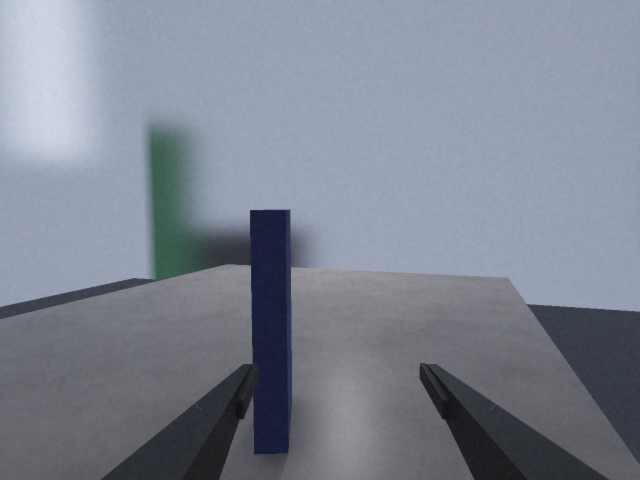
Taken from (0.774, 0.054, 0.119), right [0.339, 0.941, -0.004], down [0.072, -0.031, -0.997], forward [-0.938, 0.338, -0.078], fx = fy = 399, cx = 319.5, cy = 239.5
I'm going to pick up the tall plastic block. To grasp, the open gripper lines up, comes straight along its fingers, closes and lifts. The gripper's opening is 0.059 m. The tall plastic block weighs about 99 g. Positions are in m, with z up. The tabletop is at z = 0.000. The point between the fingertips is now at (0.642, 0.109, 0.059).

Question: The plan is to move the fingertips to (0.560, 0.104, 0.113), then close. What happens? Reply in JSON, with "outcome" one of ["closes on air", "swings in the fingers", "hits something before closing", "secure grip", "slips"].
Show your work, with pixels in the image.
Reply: Open fingertips: (219, 219) and (327, 219)
Their height above the table: 0.113 m
Way in: clear.
The fingers overlap it by 0.034 m from their tips.
Width at the pads: 0.017 m
Once gripped, the pads press on it head-on.
Weight: about 99 g
Center of mass: (274, 318)
The pads can hold that.
Answer: {"outcome": "secure grip"}
